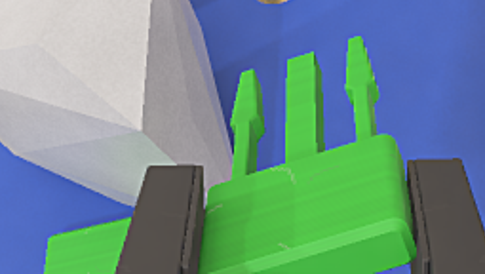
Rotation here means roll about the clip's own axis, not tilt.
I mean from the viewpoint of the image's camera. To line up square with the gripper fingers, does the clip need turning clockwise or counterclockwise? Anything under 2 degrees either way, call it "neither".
clockwise
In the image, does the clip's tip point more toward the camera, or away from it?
away
